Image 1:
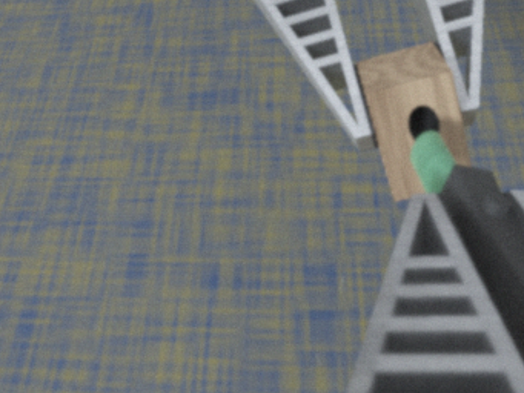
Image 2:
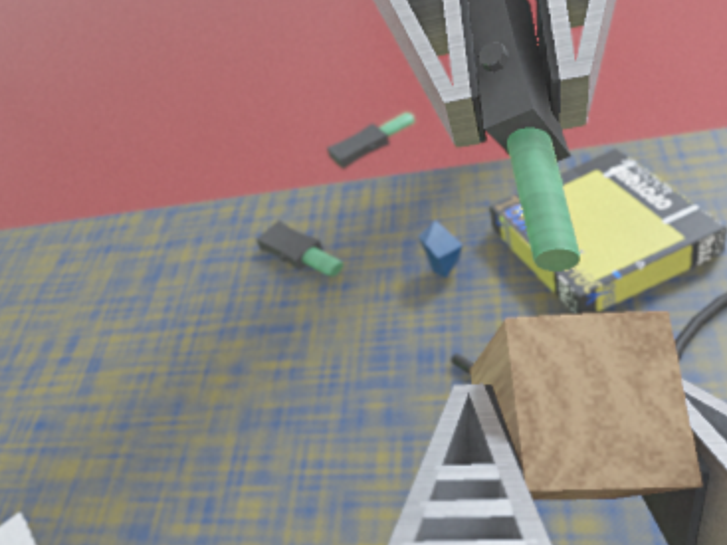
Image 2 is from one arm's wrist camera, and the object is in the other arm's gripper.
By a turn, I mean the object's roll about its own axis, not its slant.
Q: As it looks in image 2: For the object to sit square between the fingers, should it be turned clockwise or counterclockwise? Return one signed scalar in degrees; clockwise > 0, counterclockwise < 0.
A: 17.8
